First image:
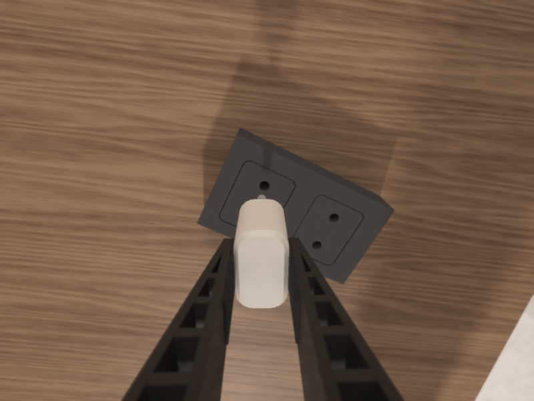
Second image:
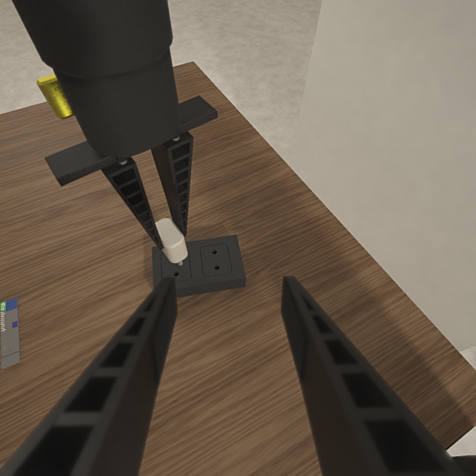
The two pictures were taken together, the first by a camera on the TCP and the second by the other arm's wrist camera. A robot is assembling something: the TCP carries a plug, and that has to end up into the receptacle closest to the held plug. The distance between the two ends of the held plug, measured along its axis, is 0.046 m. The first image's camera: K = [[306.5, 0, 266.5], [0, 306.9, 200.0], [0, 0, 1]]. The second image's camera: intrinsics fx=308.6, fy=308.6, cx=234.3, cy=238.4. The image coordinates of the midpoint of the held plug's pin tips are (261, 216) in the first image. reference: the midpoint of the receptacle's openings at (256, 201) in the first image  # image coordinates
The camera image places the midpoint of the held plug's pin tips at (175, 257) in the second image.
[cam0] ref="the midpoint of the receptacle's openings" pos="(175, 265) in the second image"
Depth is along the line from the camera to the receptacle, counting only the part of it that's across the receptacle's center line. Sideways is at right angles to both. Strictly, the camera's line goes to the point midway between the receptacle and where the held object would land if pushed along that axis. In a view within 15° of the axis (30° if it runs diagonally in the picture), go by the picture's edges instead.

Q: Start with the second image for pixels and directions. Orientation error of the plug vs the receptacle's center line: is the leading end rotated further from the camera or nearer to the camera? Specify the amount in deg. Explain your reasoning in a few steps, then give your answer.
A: If it were straight, the plug would be seen about 31° from end-on
It's seen about 31° from end-on
Its back end leans 31 - 31 = 0°
Answer: 0°
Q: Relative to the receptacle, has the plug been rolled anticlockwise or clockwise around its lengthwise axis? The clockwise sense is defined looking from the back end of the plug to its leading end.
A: Anticlockwise
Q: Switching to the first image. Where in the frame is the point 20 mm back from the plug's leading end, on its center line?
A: (261, 237)
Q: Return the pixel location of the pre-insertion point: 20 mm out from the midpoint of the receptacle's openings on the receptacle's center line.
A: (256, 216)
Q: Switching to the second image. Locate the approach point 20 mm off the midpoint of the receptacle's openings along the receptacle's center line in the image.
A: (172, 256)
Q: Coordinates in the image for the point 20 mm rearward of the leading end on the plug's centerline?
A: (172, 246)
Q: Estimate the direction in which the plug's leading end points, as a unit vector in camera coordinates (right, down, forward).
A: [-0.01, 0.54, 0.84]
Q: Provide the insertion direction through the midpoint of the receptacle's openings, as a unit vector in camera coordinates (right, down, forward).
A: [0.00, 0.55, 0.84]
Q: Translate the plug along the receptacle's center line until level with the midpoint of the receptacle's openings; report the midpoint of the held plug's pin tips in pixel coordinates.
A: (178, 265)
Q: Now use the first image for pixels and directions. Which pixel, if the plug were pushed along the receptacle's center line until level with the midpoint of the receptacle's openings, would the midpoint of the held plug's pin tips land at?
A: (261, 203)
